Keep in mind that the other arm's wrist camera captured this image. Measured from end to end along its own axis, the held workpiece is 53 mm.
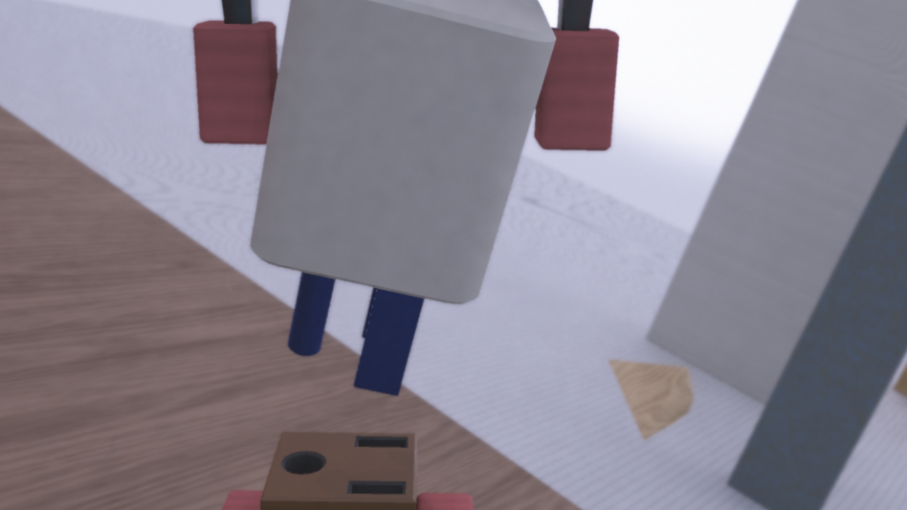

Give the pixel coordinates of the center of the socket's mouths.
[344, 463]

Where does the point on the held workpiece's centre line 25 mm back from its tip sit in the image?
[380, 201]

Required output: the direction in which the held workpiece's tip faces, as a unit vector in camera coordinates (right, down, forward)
[-0.23, 0.87, 0.44]

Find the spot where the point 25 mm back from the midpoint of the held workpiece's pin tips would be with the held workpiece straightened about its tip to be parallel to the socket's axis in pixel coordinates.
[341, 187]

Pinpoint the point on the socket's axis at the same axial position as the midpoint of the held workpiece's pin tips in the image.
[342, 364]

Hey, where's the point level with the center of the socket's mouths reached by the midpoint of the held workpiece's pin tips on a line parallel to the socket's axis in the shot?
[345, 454]

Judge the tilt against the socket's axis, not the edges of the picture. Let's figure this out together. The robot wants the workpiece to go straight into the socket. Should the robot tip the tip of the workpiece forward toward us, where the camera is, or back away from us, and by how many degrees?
Forward toward us, 10 degrees.

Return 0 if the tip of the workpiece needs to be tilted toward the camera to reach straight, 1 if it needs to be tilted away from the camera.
0

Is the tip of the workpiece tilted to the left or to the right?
The tip is tilted to the left.

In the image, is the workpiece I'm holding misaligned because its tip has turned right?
No

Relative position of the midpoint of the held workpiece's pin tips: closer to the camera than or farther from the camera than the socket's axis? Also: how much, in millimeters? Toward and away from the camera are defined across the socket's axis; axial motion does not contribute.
2.5 mm farther

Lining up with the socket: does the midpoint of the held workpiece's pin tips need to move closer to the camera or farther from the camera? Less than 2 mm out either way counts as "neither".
Closer
